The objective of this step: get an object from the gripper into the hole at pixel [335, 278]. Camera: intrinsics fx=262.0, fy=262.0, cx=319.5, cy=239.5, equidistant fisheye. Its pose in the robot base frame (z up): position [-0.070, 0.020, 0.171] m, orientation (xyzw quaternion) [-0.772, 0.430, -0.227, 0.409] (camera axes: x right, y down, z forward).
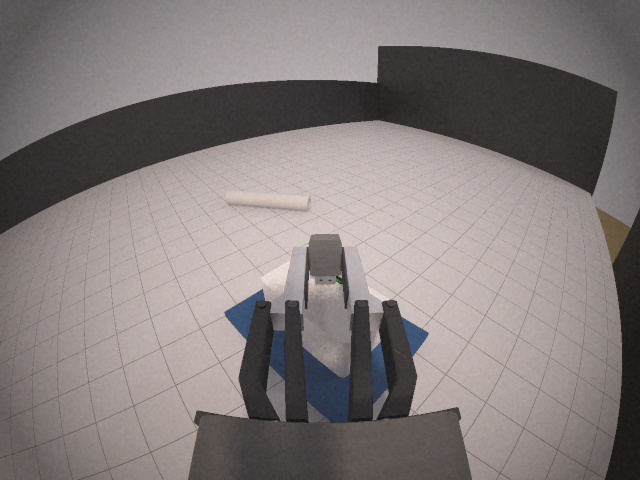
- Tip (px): [325, 282]
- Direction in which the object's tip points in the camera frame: [0.02, 0.82, 0.58]
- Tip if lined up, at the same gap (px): [335, 276]
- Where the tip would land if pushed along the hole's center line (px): [325, 284]
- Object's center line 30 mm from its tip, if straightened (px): [326, 247]
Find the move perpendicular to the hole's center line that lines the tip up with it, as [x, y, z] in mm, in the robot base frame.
[9.3, -3.1, 0.0]
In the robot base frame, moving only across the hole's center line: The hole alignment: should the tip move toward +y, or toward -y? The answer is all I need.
-y
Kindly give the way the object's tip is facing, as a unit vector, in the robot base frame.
[0.03, -0.01, -1.00]
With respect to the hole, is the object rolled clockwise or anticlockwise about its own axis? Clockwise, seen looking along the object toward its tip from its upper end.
Anticlockwise
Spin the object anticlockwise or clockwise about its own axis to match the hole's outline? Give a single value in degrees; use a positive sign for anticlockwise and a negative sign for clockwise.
-44
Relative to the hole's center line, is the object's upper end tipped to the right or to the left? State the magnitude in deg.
Left, 1 degree
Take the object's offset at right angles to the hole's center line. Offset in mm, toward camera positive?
6.7 mm
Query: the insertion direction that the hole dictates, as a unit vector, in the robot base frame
[0.00, 0.00, -1.00]
